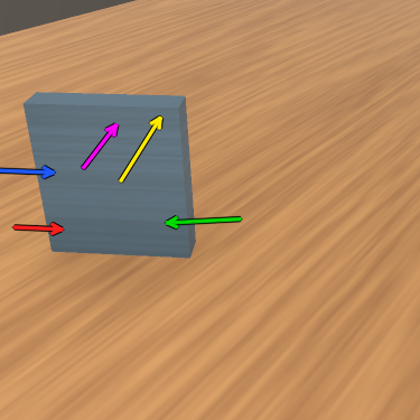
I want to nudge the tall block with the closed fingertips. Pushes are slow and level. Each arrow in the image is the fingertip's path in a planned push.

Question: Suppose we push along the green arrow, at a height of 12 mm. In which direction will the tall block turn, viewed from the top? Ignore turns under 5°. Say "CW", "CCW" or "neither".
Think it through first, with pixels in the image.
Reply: The push goes from [239, 219] to [167, 222].
In the image, it goes mostly left.
The center of mass is at [115, 177]. Projected to the push's height, it's at [121, 225].
The push's line passes through the center of mass.
Pushing left, through the center of mass, slides it with almost no turn.
Answer: neither
